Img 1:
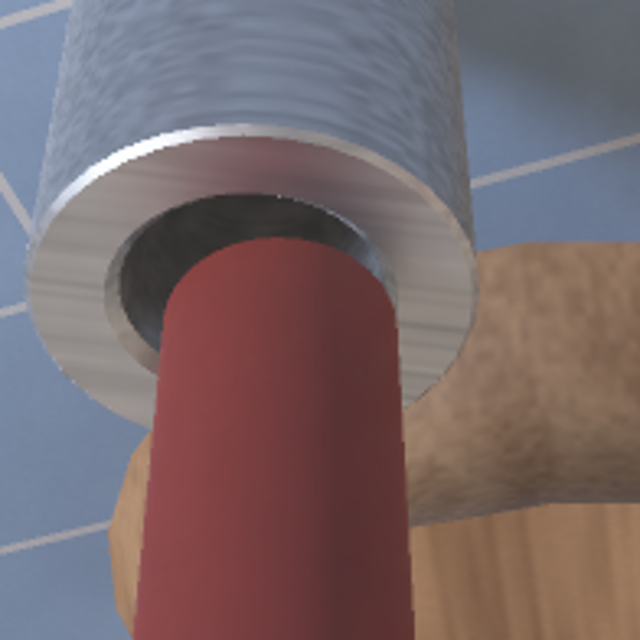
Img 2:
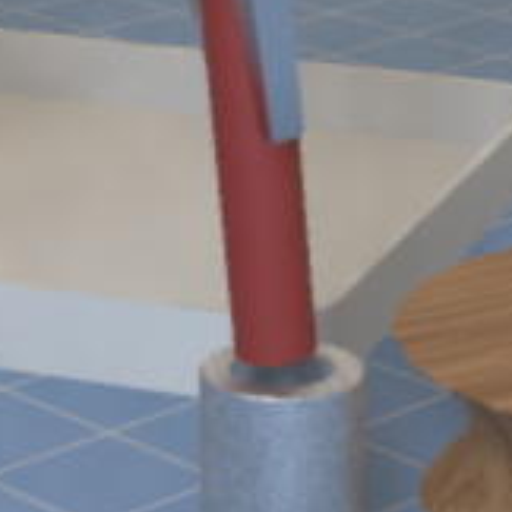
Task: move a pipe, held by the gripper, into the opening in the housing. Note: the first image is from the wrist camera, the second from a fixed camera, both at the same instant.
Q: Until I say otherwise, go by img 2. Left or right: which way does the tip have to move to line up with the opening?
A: Right
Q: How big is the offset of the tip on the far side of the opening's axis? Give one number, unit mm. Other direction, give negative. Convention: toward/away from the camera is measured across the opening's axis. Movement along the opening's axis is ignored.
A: 1
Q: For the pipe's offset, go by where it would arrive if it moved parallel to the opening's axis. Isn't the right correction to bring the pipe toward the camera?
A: Yes
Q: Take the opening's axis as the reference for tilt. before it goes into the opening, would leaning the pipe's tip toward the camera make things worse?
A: no
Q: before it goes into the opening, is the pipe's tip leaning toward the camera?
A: no
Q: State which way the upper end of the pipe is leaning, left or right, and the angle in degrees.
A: Left, 5 degrees
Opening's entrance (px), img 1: (251, 301)
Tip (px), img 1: (280, 329)
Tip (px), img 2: (275, 349)
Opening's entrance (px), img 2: (282, 367)
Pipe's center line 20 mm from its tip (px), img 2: (263, 218)
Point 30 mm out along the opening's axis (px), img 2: (283, 166)
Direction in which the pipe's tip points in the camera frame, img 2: [0.08, 0.89, 0.44]
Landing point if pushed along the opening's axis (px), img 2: (275, 364)
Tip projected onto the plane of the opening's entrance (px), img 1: (281, 296)
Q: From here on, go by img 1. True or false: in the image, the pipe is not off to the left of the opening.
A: True
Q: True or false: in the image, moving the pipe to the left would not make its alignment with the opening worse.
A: True
